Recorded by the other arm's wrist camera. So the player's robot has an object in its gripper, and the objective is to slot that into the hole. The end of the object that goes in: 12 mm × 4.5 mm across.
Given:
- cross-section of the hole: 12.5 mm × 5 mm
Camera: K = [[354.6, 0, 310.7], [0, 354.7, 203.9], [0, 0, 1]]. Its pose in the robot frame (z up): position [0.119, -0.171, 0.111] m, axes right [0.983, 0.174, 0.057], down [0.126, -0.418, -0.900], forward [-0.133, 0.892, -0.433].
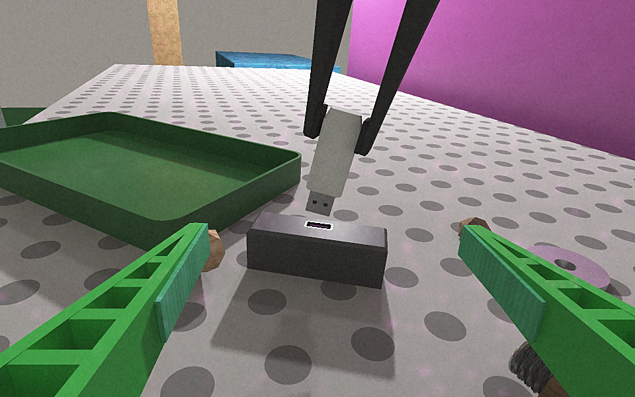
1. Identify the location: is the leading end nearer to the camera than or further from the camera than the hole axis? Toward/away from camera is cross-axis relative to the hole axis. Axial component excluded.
nearer
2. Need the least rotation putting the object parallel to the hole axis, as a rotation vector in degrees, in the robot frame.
[0, -11, 0]
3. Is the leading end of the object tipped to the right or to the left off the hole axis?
left
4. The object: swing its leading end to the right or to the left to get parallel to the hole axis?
right
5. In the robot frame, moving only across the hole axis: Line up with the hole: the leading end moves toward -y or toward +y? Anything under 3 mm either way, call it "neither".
+y
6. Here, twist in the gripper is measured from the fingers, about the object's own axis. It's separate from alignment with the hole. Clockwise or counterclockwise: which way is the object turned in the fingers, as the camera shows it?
counterclockwise
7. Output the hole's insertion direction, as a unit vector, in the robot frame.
[0.00, 0.00, -1.00]
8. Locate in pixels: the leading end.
(317, 211)
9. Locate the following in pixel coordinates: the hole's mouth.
(318, 225)
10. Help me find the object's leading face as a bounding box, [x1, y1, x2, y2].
[305, 206, 329, 217]
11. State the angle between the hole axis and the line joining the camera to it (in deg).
61°
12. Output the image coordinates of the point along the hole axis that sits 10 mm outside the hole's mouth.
(320, 207)
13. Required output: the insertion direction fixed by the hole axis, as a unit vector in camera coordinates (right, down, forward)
[-0.06, 0.90, 0.43]
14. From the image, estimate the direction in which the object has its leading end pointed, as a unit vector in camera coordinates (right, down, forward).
[-0.24, 0.86, 0.45]
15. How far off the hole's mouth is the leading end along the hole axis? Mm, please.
10.1 mm
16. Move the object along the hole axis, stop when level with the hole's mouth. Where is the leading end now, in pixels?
(316, 229)
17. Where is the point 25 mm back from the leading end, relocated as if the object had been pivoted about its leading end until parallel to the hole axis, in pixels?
(321, 162)
